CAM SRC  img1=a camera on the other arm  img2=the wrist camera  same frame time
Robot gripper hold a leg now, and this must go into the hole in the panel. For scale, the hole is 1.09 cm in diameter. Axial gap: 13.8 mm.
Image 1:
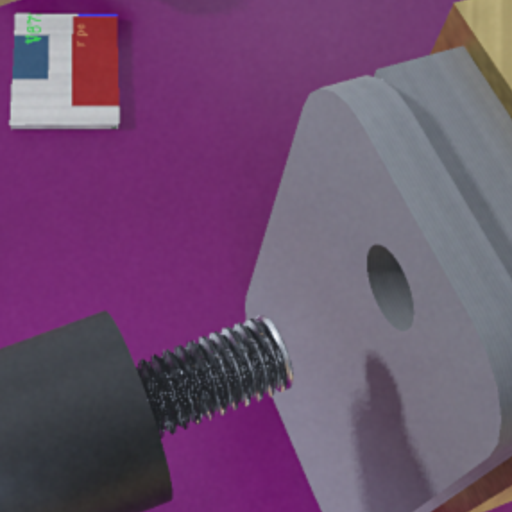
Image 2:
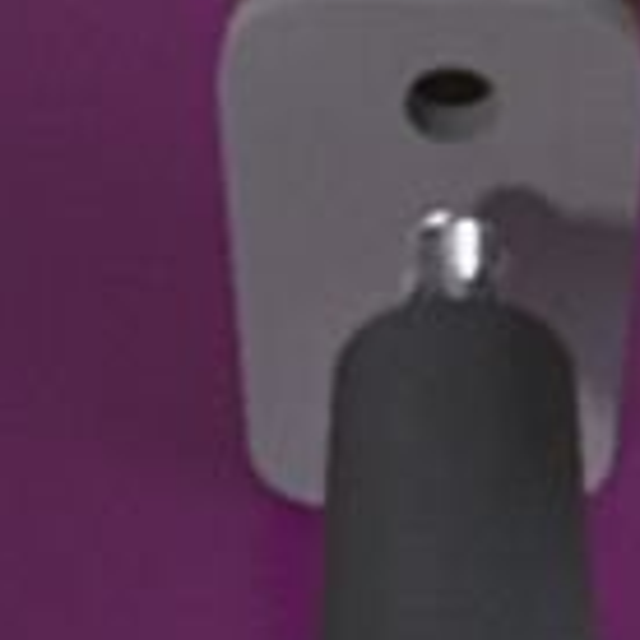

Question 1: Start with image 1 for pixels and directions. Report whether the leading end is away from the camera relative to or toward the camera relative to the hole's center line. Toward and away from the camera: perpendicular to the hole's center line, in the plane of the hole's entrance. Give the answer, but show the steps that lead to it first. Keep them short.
Image 1: leading end at (276, 351), hole at (389, 287)
Image 2: leading end at (453, 245), hole at (452, 105)
Let g be the gap along the axis, d the offset away from image 1's camera, and s the offset downward in image 1
s ≈ 2.9 mm
In image 1 it looks 15.6 mm out along the axis: 0.92 g + 0.4 d - 0.01 s = 15.6
In image 2 it looks 14.8 mm out along the axis: 0.62 g + 0.75 d + 0.22 s = 14.8
Solving: g = 13.7 mm, d = 7.6 mm
So: away
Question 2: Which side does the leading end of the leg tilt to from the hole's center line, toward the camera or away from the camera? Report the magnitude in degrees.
0°
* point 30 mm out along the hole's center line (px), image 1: (154, 366)
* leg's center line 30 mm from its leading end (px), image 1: (44, 438)
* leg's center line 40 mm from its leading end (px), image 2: (455, 590)
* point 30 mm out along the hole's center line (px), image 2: (444, 304)
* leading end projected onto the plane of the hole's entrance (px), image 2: (456, 160)
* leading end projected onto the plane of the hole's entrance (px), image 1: (375, 317)
